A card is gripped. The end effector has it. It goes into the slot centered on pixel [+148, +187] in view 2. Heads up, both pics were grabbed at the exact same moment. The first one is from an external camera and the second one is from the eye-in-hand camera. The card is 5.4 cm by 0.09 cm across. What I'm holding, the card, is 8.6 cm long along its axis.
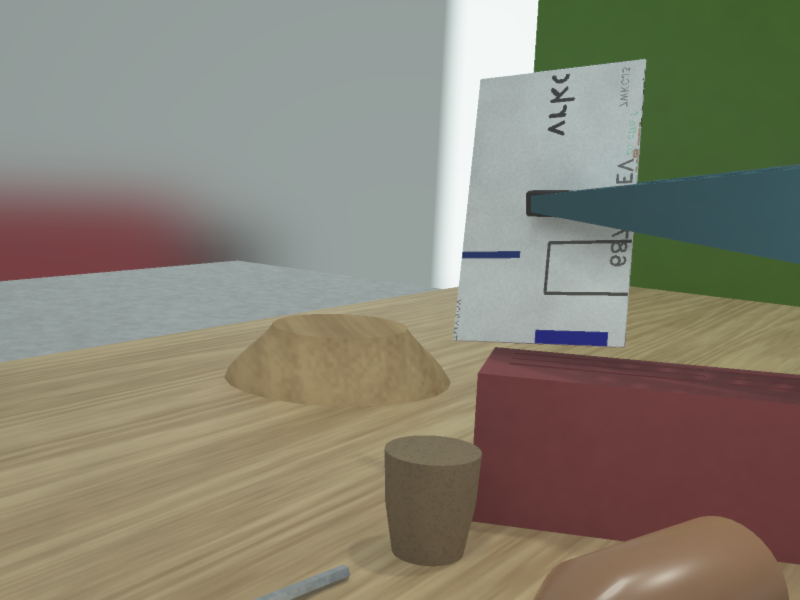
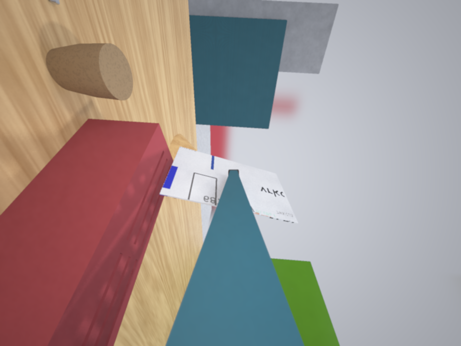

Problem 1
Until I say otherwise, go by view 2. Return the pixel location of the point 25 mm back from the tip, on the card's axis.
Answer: (208, 175)

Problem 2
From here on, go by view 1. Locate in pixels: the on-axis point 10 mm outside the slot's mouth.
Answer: (609, 338)

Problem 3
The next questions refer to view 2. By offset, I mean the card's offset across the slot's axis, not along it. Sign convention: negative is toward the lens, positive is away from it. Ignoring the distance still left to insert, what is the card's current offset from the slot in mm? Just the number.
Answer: 17.1

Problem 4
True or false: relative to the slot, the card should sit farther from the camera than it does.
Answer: False

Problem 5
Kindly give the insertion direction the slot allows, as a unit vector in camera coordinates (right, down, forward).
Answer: [-1.00, -0.07, 0.02]

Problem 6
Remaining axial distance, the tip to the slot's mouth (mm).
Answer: 5.1 mm

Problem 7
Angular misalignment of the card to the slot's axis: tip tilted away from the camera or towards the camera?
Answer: towards

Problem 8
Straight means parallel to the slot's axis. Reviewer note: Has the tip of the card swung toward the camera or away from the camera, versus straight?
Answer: The tip has swung 15° toward the camera.

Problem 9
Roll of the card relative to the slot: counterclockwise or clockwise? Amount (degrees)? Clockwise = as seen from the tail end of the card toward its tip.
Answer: 19° clockwise

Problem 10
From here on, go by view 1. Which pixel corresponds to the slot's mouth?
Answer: (606, 372)

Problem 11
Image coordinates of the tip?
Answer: (534, 343)

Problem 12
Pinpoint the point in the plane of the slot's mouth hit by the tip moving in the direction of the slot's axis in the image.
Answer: (533, 361)

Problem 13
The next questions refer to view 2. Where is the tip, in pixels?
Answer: (171, 165)

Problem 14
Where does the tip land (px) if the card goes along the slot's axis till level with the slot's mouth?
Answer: (163, 165)

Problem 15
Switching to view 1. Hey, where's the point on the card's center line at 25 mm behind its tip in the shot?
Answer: (542, 261)

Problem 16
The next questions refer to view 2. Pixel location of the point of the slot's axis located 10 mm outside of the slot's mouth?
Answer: (166, 189)

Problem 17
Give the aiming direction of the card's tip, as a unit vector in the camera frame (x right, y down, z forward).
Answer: [-0.94, -0.25, -0.23]
